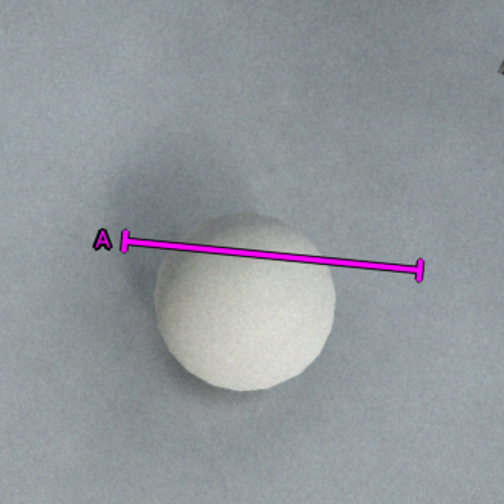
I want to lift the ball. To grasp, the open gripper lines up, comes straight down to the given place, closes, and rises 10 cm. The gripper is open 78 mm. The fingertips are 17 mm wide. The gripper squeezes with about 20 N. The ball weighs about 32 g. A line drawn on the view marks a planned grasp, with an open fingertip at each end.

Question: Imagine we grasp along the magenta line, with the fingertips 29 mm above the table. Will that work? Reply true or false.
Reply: true
